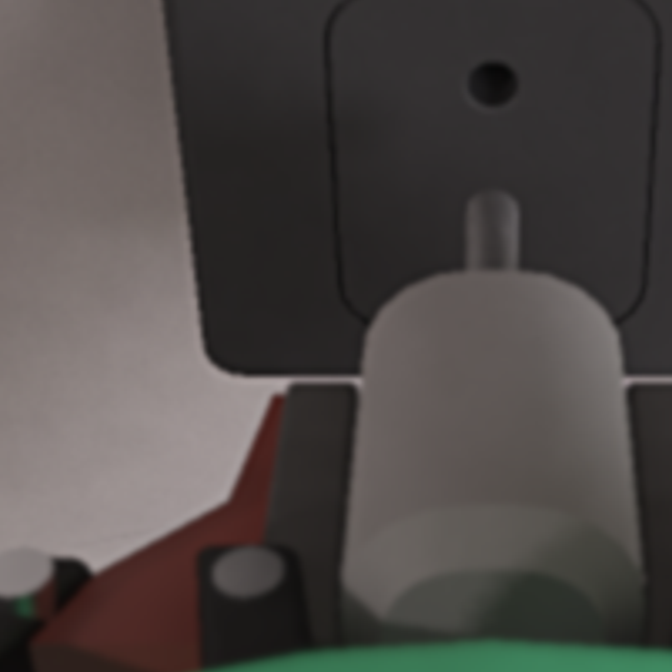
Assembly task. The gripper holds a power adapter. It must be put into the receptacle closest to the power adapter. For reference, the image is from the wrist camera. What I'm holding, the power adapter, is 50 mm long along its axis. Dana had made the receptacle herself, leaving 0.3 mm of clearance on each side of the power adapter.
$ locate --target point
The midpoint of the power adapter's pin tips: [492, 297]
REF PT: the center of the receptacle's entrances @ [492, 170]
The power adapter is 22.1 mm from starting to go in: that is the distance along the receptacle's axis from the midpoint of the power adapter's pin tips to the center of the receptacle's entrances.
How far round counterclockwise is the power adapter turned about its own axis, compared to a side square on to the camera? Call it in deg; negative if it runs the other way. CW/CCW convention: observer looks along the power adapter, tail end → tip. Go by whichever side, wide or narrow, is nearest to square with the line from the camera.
0
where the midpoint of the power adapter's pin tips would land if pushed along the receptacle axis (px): [492, 170]
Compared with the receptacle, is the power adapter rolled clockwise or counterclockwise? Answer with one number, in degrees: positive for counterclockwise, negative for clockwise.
0
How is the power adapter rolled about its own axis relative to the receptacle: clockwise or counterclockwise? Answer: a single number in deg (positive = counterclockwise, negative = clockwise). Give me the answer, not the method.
0
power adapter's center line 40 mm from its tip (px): [492, 619]
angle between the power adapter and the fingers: 0°
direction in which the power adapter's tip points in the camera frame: [0.00, -0.58, 0.82]
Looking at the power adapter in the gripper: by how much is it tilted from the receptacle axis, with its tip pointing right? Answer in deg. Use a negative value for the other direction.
0
